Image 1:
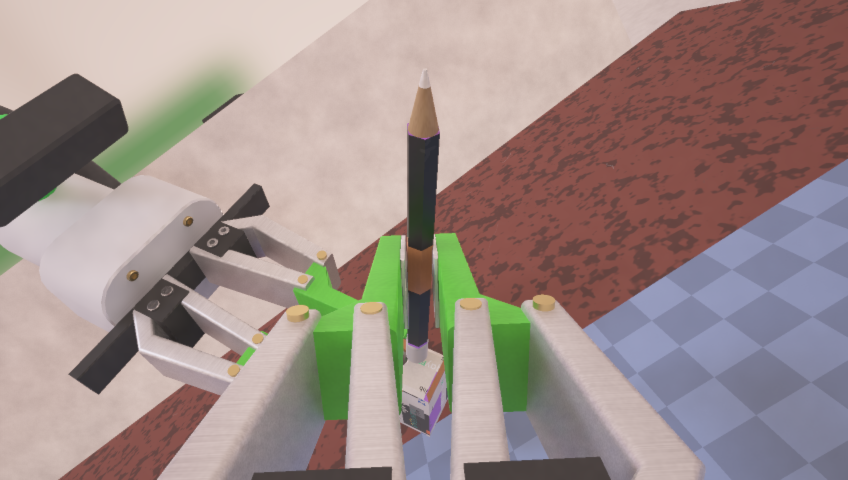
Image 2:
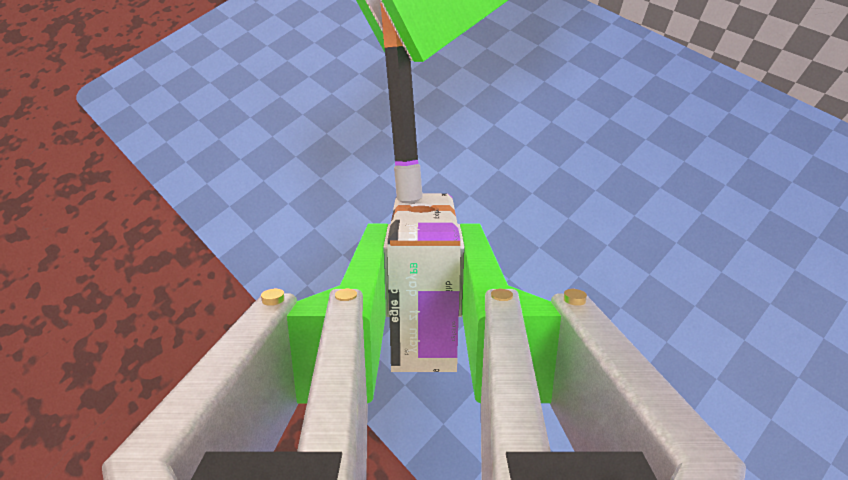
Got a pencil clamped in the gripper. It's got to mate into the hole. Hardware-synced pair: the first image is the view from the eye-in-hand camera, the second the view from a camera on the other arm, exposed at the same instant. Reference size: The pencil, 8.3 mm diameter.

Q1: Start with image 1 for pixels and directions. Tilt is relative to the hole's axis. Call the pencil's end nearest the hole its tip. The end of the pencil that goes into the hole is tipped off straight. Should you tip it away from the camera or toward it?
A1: away
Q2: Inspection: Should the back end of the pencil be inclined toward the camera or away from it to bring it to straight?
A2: The back end should be inclined 3° toward the camera.
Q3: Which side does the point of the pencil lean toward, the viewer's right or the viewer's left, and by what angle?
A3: The viewer's left, 3°
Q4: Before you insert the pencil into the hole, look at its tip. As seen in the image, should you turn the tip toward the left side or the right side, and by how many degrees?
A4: The right side, 3 degrees
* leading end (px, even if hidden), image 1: [416, 354]
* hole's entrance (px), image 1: [396, 356]
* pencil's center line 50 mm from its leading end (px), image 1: [419, 276]
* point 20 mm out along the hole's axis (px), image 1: [393, 331]
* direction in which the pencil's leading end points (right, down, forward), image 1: [-0.03, 0.66, 0.75]
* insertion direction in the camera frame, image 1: [0.02, 0.62, 0.78]
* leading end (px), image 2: [409, 200]
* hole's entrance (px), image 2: [421, 207]
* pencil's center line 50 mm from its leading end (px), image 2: [395, 32]
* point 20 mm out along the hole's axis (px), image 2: [421, 142]
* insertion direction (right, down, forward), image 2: [0.00, 0.94, 0.35]
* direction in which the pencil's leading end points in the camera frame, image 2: [0.07, 0.94, 0.34]
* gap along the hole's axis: 0.4 mm
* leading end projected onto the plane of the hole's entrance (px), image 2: [409, 201]
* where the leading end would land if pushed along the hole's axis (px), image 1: [416, 355]
